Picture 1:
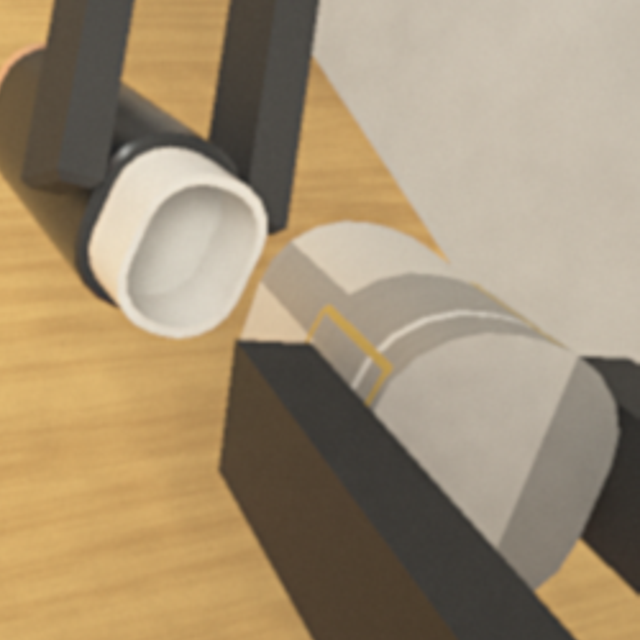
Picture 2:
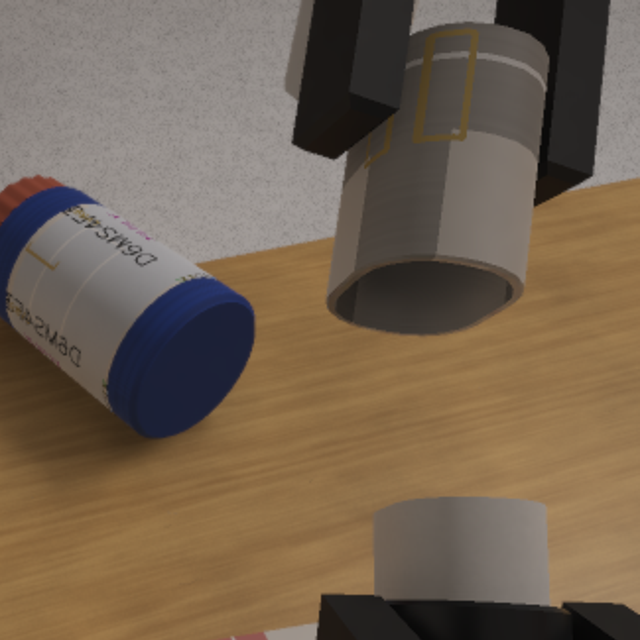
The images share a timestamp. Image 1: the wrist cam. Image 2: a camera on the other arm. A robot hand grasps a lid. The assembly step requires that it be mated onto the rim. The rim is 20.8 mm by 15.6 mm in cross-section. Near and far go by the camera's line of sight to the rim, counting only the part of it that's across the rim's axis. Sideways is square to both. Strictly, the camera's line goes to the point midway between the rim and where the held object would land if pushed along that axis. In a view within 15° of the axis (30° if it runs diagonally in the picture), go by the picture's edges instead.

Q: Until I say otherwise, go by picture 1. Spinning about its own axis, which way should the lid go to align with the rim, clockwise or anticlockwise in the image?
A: It should go clockwise.
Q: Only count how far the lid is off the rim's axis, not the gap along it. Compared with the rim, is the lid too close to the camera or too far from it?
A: Too far
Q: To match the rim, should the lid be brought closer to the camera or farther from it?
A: Closer
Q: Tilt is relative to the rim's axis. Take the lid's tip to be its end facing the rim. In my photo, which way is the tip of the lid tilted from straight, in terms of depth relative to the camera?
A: Away from the camera
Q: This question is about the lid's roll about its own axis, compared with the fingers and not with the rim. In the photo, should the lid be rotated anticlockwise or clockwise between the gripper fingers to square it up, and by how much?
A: It should be rotated 11° anticlockwise between the fingers.
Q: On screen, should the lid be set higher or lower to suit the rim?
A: lower
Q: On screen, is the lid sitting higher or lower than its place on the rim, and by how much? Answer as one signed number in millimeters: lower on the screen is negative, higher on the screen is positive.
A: +4.4 mm
